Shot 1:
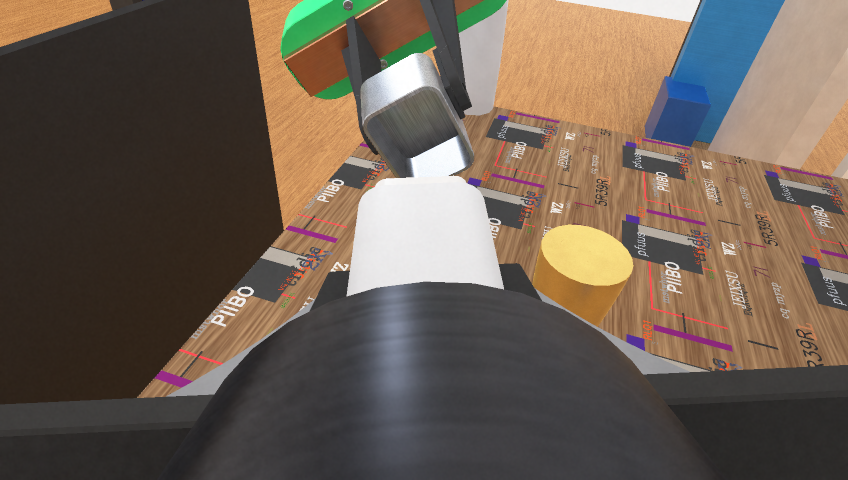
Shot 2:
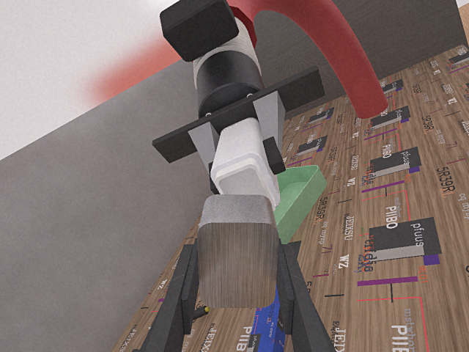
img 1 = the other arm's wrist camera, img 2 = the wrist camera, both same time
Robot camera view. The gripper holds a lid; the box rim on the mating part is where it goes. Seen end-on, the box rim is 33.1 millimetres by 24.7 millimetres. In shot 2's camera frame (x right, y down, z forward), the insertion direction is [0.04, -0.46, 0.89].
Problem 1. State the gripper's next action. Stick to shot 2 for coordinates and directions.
Tilt the lid's rear end 2° to the left and 7° further from the camera, pivoting on its leading end. Twist it 25° anticlockwise, as seen from its rear end. Shift the lid 3.1 mm to the right and 4.4 mm further from the camera. Then push it straight on.
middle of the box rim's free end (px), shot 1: [422, 227]
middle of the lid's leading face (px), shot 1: [421, 144]
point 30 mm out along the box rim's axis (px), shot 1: [420, 172]
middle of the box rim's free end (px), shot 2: [245, 195]
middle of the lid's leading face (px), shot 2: [237, 233]
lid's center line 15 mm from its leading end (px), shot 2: [237, 253]
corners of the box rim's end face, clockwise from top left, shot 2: [212, 179], [254, 162], [277, 210], [238, 224]
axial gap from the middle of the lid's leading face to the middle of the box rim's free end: 39.6 mm
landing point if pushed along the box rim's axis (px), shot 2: [240, 188]
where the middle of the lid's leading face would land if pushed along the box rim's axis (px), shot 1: [424, 212]
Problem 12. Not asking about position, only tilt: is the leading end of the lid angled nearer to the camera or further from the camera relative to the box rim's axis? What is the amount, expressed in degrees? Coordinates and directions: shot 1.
5° further
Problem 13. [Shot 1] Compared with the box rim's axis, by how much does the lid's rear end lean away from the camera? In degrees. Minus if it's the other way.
-5
